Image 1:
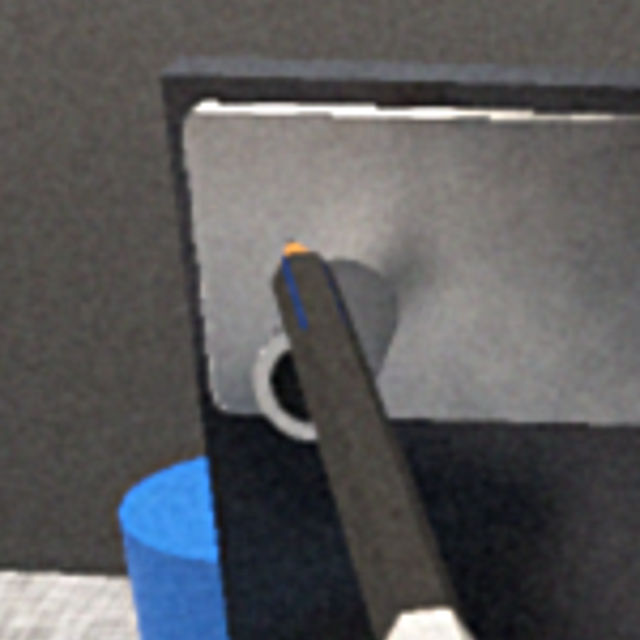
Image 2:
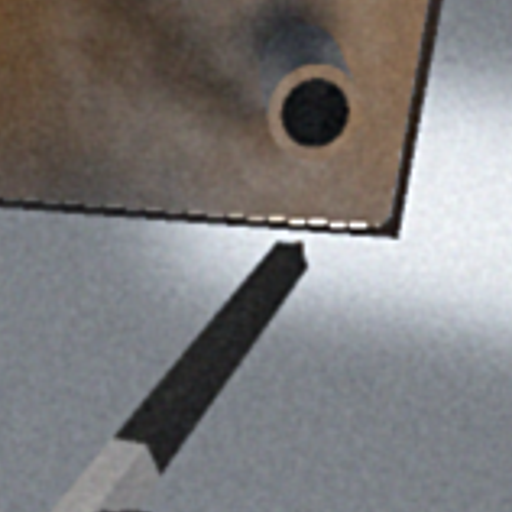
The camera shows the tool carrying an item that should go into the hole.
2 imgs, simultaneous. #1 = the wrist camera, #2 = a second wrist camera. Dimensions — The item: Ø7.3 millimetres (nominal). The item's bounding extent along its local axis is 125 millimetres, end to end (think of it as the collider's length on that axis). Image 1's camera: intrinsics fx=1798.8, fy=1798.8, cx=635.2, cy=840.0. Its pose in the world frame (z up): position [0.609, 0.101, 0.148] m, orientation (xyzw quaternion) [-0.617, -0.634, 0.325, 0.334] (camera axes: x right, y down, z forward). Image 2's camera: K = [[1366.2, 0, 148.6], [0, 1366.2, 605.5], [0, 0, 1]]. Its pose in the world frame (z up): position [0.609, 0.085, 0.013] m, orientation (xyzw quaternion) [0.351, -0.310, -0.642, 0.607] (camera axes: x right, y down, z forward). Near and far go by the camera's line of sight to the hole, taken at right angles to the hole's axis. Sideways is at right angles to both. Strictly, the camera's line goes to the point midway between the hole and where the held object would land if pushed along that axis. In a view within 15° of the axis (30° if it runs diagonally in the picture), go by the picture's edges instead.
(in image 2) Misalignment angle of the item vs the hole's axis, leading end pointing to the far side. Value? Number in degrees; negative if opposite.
9

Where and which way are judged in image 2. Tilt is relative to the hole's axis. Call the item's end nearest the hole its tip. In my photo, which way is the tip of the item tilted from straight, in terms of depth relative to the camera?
Away from the camera

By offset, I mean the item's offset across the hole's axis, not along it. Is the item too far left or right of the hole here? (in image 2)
left

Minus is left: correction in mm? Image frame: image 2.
7.2 mm

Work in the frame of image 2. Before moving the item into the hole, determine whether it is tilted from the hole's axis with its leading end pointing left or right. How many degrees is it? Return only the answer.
14° right

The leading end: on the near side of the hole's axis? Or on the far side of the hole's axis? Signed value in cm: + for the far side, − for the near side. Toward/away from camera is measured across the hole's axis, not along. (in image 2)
1.75
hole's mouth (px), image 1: (311, 385)
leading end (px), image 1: (291, 243)
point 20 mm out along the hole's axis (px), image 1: (283, 446)
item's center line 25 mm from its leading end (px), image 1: (318, 323)
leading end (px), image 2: (301, 242)
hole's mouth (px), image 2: (315, 113)
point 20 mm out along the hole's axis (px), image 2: (326, 150)
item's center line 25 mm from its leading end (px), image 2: (267, 286)
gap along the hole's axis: 0.46 cm
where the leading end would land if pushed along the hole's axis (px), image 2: (299, 233)
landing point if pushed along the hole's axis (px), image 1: (297, 232)

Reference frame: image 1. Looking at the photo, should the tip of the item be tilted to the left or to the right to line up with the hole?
To the right.

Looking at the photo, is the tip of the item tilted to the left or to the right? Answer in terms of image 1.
To the left.
